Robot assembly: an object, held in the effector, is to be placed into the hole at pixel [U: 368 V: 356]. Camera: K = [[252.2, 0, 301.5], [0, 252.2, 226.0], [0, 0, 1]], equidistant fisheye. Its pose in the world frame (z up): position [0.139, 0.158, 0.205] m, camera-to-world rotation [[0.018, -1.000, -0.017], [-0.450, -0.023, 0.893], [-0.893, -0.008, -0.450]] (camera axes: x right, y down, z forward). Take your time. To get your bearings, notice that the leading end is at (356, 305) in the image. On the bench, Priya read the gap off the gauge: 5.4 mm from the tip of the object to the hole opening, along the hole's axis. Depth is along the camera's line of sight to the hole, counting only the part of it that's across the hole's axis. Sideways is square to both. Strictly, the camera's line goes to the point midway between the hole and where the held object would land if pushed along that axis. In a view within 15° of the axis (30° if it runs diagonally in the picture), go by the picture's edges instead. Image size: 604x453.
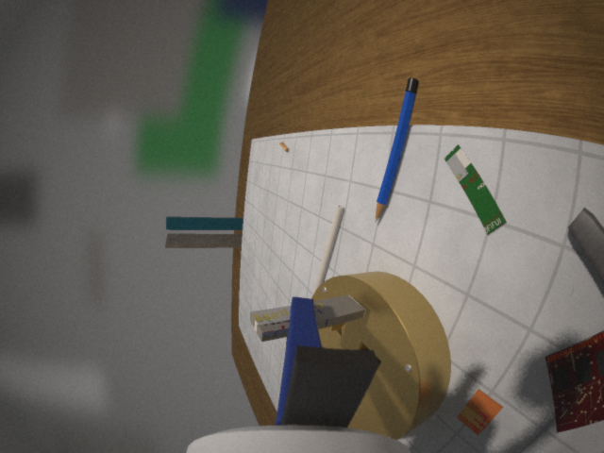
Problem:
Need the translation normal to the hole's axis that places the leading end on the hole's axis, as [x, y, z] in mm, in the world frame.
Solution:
[-38.7, -13.5, 0.0]
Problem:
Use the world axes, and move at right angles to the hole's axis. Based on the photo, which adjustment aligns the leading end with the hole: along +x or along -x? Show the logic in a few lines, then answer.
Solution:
Move toward the bottom of the picture ≈ 40.1 mm, along [-0.86, -0.52, 0.00]
Move to the far side ≈ 8.5 mm, along [-0.52, 0.86, 0.00]
x: 40.1 × -0.86 + 8.5 × -0.52 = -38.9 mm
=> -x
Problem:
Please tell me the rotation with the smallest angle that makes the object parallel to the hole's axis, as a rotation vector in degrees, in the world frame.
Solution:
[-2, 1, 0]
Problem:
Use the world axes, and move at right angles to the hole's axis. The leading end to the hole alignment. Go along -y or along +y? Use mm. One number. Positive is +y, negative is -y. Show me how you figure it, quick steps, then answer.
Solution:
Move toward the bottom of the picture ≈ 40.1 mm, along [-0.86, -0.52, 0.00]
Move to the far side ≈ 8.5 mm, along [-0.52, 0.86, 0.00]
y: 40.1 × -0.52 + 8.5 × 0.86 = -13.5 mm
=> -13.5
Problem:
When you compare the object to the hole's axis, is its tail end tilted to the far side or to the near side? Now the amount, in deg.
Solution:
1 degree to the near side
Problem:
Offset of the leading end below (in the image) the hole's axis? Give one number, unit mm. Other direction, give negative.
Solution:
-40.1
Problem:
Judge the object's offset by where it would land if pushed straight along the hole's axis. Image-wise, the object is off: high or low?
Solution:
High
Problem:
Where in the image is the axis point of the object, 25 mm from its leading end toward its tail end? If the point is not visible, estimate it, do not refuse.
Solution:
(328, 312)
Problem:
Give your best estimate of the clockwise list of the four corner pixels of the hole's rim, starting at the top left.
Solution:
(361, 343), (379, 361), (376, 369), (359, 350)
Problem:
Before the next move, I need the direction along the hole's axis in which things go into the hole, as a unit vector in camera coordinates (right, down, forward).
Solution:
[0.89, 0.01, 0.45]
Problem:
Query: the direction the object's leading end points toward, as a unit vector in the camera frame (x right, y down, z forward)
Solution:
[0.88, -0.01, 0.48]
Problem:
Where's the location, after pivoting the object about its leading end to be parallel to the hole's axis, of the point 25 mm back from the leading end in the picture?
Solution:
(327, 311)
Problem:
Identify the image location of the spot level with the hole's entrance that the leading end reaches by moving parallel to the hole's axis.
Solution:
(361, 304)
